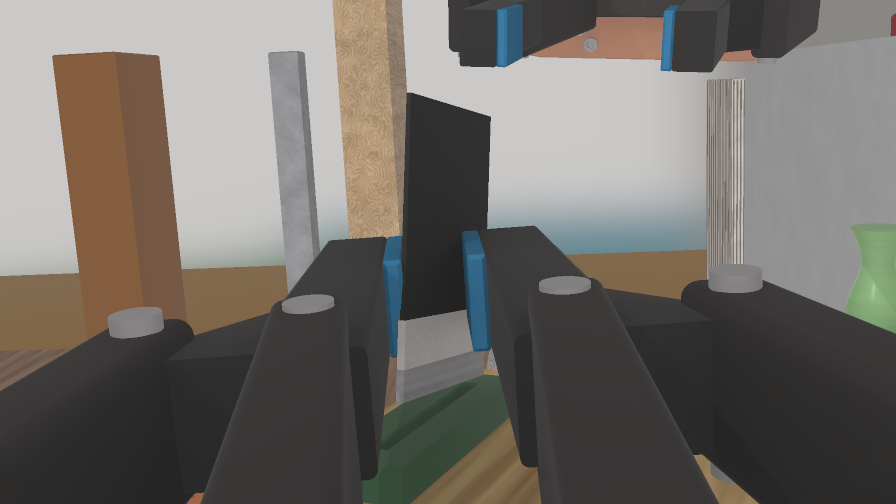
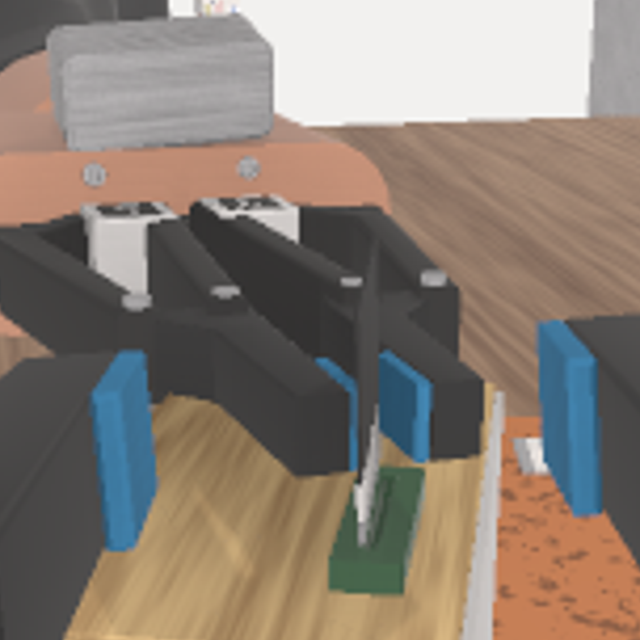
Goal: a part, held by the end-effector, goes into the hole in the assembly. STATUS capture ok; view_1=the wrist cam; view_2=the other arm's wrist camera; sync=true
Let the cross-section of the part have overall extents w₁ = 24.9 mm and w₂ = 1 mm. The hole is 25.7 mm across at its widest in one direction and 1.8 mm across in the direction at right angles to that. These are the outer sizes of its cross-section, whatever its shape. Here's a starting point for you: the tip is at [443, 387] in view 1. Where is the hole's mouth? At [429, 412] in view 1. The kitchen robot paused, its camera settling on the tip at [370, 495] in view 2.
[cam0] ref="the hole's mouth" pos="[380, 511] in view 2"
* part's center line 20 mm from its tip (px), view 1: [448, 237]
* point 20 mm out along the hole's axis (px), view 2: [383, 387]
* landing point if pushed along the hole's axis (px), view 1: [444, 409]
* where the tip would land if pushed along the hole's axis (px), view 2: [369, 515]
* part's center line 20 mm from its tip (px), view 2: [368, 379]
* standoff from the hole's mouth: 3 mm
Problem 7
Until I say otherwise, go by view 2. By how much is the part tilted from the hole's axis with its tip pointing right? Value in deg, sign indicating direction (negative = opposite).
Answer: +1.6
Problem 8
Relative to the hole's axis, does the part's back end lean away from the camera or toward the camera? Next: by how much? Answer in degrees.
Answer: 9.3° toward
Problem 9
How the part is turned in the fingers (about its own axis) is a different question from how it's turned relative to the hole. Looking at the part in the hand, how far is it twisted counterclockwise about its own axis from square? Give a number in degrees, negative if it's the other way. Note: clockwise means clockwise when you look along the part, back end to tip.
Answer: -26.3
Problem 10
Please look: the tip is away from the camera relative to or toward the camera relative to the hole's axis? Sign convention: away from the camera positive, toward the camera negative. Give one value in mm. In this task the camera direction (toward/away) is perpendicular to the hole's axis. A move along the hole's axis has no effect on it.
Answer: -2
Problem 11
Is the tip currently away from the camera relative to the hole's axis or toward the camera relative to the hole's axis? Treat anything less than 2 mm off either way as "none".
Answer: none
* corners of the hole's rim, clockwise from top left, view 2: [384, 476], [395, 477], [375, 549], [363, 548]
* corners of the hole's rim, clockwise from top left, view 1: [373, 447], [465, 382], [476, 383], [386, 449]
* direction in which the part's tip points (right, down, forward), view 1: [-0.03, 1.00, 0.03]
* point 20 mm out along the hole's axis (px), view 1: [421, 265]
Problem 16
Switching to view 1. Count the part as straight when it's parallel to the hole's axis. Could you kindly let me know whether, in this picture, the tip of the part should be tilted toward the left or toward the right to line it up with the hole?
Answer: The tip should be tilted toward the right.
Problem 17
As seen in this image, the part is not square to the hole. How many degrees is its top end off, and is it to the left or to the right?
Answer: 5.0 degrees, to the right
